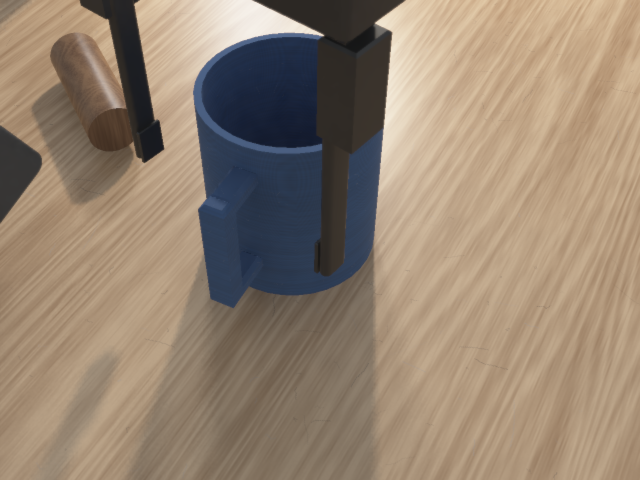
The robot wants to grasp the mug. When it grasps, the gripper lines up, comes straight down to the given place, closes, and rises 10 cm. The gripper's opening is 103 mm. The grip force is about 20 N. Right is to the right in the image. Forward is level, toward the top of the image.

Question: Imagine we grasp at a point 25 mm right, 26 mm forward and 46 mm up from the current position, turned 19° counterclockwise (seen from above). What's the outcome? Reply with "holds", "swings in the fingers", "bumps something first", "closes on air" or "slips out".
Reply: closes on air
